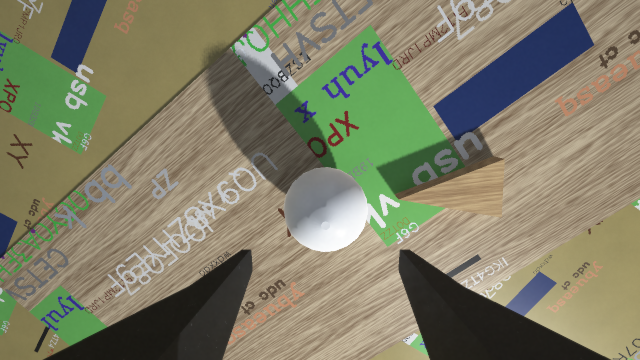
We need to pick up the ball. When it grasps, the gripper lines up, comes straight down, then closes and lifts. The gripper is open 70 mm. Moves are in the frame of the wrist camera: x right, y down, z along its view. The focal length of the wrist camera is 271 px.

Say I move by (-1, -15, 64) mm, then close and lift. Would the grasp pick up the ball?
Yes.

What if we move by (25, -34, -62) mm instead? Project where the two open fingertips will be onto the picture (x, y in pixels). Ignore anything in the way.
(291, 194) and (574, 193)
